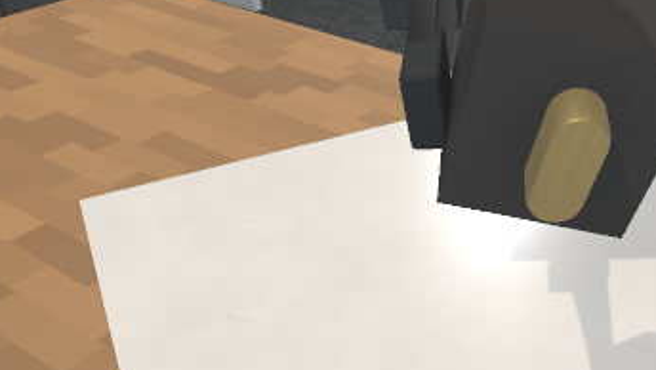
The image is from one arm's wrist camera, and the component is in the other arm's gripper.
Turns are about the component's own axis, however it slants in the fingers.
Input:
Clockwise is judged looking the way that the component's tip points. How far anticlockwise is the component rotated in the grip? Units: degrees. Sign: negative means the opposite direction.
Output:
+18

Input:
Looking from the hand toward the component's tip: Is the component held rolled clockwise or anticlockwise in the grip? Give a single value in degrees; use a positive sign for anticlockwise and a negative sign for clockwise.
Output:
+18
